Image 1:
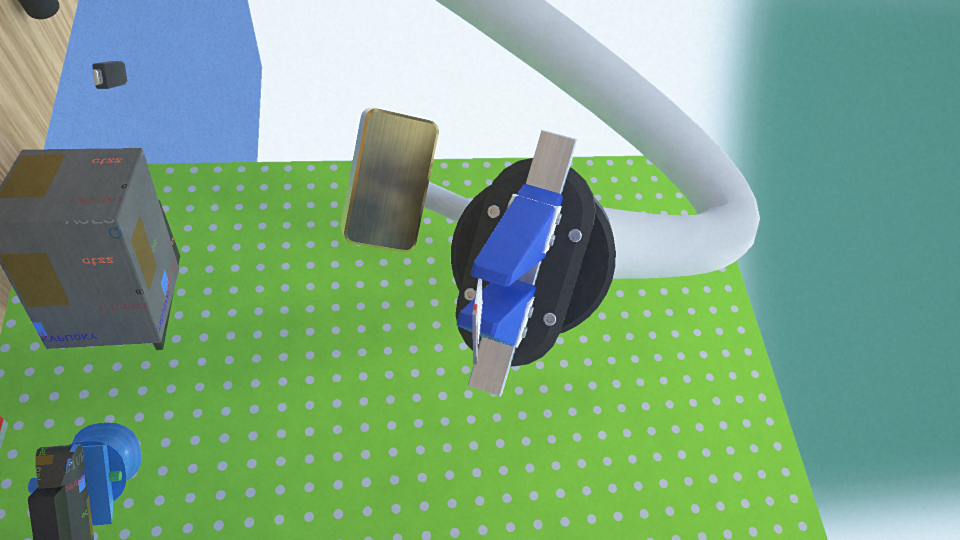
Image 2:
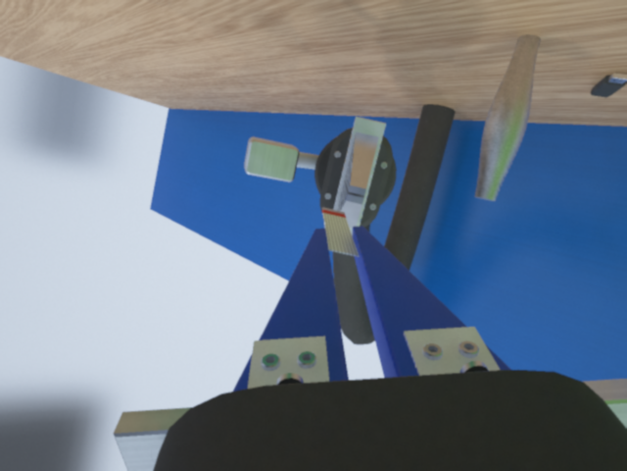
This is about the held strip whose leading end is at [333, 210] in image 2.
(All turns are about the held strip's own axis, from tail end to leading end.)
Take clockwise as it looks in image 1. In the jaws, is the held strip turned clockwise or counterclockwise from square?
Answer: counterclockwise
